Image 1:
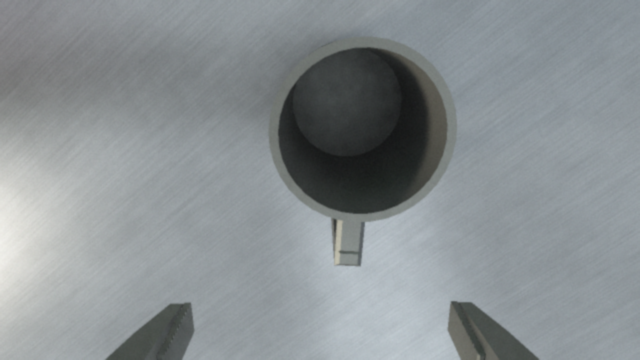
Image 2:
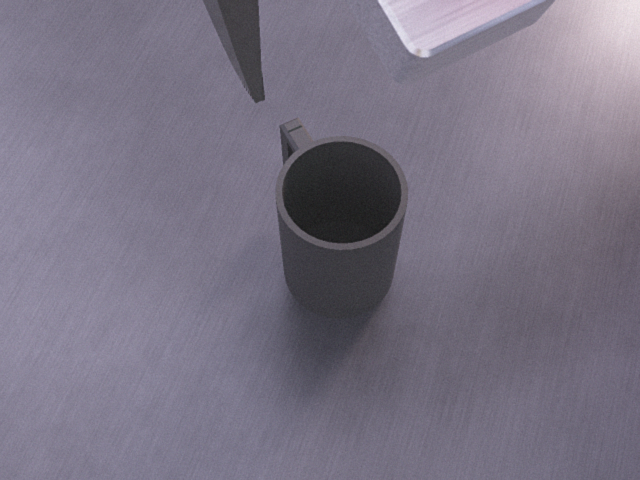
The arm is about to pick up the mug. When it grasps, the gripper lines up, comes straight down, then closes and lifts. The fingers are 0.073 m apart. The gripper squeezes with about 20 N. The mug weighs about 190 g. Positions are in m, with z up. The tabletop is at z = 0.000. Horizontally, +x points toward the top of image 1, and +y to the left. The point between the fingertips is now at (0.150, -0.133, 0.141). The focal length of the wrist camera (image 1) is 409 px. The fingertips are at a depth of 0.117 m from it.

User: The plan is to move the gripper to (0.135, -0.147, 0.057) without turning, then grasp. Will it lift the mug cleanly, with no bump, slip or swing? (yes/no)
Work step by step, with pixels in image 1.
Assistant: Open fingertips: (274, 235) and (422, 234)
Their height above the table: 0.057 m
Way in: clear.
The fingers overlap it by 0.023 m from their tips.
Width at the pads: 0.011 m
Once gripped, the pads press on it head-on.
Weight: about 190 g
Center of mass: (350, 126), 0.050 m horizontally from the middle of where it's gripped
The pads can hold that.
Answer: yes

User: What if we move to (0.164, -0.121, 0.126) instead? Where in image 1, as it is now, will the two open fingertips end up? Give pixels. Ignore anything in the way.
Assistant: (162, 250) and (398, 248)

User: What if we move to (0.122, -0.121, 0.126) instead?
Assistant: (176, 359) and (390, 358)
